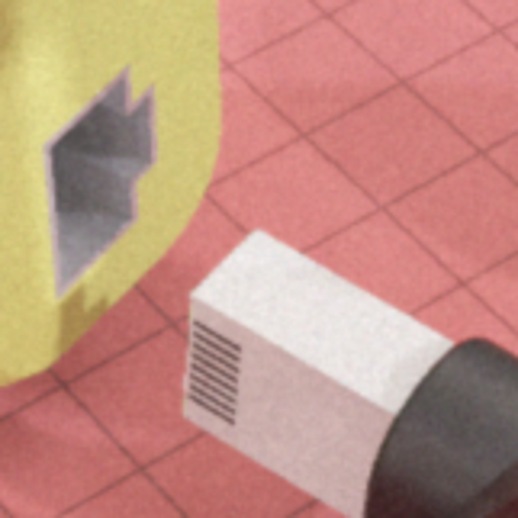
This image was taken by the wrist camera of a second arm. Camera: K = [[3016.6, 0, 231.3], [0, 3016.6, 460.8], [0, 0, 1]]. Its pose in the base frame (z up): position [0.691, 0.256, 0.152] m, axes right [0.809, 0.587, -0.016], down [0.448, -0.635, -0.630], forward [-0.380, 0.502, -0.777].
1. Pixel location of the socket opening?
(92, 183)

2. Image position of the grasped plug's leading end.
(216, 322)

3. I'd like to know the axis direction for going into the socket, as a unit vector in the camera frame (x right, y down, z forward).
[-0.81, -0.45, 0.38]

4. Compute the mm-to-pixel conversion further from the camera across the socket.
7.6

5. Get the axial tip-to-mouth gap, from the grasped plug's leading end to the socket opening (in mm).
8.9 mm

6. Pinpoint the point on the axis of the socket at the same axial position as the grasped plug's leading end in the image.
(210, 245)

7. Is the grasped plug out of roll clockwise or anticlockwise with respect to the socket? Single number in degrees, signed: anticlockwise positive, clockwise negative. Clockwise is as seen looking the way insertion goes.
-1.5

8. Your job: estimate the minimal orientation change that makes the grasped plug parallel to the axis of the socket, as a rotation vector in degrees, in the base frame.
[0, -4, 0]

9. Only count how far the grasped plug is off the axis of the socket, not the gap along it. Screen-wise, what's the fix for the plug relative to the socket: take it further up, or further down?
Take it further up on the screen.

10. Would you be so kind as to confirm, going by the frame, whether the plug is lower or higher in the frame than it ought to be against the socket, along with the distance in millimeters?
Lower, 3.9 mm

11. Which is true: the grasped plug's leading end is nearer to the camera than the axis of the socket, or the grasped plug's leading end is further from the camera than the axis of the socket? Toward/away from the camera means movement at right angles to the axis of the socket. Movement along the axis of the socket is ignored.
further

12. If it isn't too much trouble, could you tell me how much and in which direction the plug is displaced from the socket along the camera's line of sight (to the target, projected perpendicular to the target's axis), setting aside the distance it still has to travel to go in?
6.1 mm away from the camera

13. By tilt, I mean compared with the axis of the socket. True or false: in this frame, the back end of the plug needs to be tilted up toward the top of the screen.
True

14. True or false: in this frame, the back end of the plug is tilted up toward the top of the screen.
False

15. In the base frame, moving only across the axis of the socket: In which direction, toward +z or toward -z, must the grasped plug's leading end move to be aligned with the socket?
+z

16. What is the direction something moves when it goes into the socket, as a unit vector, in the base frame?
[-1.00, 0.00, 0.00]

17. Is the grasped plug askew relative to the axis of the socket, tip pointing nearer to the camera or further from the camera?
nearer

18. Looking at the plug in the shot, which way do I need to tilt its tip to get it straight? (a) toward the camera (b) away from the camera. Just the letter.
b
